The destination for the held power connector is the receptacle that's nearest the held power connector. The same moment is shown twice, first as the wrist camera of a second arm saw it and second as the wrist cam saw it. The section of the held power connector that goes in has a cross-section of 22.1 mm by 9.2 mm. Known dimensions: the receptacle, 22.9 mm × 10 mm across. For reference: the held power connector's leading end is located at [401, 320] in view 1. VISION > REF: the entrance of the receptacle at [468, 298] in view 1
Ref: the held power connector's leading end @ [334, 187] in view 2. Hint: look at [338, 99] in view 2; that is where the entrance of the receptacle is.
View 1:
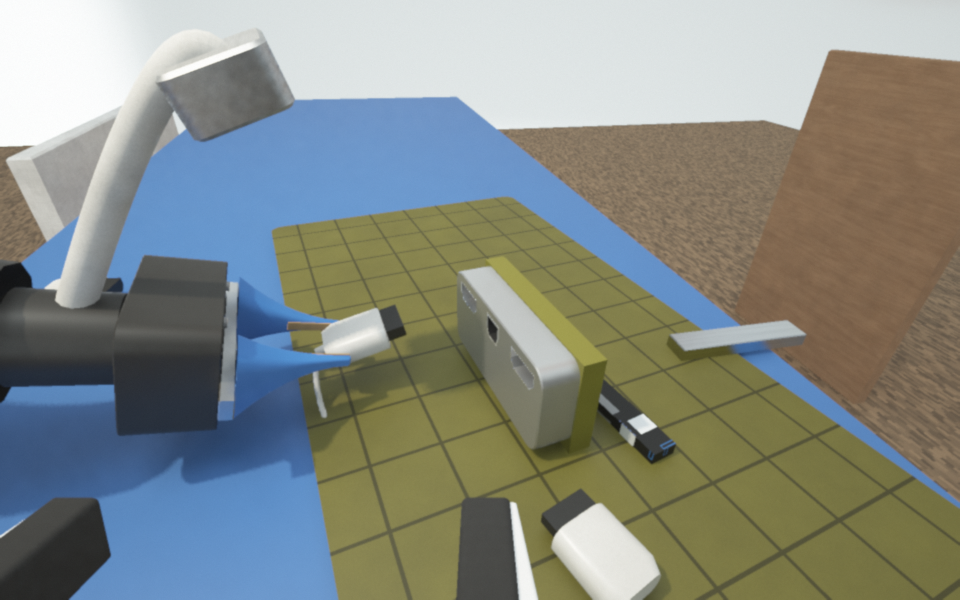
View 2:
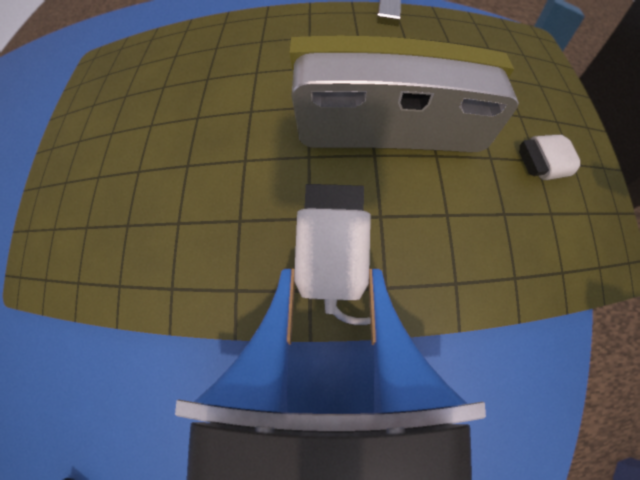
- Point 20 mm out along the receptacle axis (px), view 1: [435, 305]
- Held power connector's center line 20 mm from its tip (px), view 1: [367, 333]
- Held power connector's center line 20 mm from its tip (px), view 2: [333, 238]
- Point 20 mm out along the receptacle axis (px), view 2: [339, 136]
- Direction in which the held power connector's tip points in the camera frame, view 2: [0.04, -0.99, 0.11]
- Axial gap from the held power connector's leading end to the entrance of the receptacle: 39.6 mm
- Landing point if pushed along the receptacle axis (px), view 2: [333, 109]
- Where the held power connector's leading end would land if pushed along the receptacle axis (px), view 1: [467, 307]
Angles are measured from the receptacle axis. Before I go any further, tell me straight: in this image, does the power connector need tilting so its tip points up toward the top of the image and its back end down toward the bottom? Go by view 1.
No
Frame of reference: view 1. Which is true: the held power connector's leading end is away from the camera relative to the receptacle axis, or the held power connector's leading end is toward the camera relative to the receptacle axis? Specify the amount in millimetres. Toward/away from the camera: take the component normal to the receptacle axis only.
Away, 5.9 mm
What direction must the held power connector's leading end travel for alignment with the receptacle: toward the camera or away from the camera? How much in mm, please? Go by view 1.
Toward, 5.9 mm
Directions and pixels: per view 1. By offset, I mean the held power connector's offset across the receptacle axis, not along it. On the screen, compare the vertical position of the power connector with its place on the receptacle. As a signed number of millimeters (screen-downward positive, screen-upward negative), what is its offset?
+4.8 mm
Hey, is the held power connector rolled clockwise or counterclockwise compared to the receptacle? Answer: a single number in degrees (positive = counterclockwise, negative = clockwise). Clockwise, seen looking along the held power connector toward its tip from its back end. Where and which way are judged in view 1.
0
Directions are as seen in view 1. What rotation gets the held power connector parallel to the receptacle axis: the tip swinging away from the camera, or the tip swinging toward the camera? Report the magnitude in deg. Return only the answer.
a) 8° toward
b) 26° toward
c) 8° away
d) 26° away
c
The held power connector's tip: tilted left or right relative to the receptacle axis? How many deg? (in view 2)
Right, 2°
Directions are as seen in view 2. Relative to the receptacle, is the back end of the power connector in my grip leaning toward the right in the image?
No
